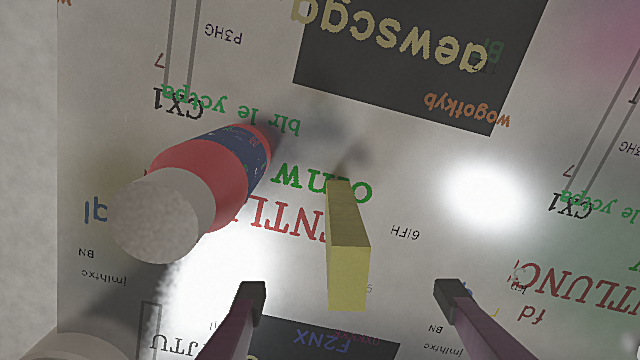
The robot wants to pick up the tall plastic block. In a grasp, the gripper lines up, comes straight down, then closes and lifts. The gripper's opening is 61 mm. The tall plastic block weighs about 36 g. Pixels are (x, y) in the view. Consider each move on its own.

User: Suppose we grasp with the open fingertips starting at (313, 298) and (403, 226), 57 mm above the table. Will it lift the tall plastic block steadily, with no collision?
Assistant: No.

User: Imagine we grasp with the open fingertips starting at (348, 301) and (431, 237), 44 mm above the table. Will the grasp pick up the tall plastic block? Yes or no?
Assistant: No

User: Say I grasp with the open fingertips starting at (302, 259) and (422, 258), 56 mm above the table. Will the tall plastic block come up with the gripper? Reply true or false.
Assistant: true

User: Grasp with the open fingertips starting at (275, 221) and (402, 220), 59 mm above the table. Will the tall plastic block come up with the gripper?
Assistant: Yes

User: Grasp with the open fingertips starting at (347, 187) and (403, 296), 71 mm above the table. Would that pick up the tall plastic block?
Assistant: No

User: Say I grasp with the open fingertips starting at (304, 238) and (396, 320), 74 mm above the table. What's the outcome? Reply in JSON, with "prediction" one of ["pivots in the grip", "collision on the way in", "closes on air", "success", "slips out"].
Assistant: {"prediction": "slips out"}

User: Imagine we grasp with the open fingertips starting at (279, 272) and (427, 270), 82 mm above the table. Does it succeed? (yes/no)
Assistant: yes

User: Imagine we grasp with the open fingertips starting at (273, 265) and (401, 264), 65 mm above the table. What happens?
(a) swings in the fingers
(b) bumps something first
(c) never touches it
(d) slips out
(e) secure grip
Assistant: e

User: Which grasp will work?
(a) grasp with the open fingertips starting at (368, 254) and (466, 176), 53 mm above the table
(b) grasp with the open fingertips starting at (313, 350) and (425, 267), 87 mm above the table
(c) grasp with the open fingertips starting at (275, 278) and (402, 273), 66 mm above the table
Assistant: (c)

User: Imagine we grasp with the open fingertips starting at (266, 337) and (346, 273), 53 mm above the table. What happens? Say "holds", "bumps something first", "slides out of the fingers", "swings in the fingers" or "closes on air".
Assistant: bumps something first
